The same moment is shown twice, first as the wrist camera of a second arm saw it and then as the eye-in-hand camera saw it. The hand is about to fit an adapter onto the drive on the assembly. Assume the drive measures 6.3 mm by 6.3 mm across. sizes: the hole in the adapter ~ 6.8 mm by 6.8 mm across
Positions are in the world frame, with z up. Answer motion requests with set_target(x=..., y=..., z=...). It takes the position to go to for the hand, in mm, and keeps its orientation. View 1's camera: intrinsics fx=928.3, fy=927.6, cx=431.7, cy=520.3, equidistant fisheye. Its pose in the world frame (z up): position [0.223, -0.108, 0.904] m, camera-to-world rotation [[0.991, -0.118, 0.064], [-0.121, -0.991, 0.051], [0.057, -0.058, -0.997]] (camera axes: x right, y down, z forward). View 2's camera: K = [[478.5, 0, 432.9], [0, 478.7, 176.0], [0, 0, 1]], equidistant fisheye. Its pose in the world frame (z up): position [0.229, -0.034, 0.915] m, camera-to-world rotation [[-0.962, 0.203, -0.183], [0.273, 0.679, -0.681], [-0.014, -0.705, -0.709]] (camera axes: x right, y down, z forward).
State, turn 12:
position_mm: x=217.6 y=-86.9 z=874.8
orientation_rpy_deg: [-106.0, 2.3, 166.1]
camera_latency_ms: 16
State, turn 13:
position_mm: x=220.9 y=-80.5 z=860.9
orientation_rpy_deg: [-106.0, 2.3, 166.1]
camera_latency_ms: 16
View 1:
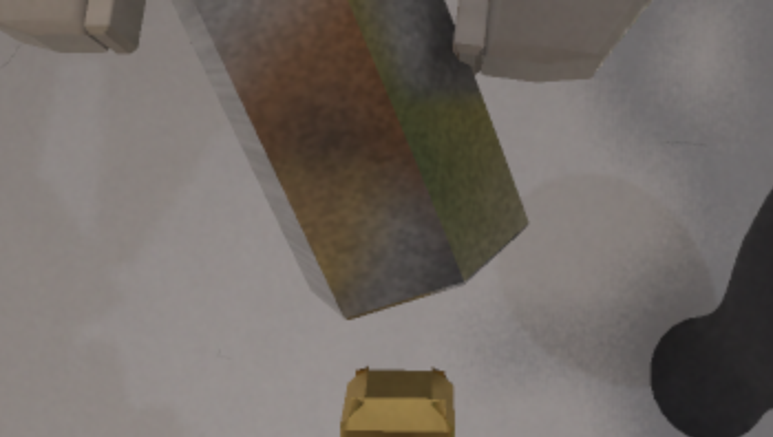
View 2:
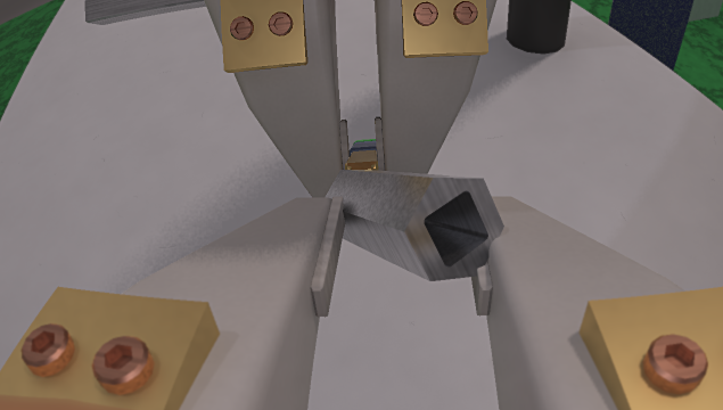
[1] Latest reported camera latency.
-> 16 ms

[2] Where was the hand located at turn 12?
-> x=217.6 y=-86.9 z=874.8
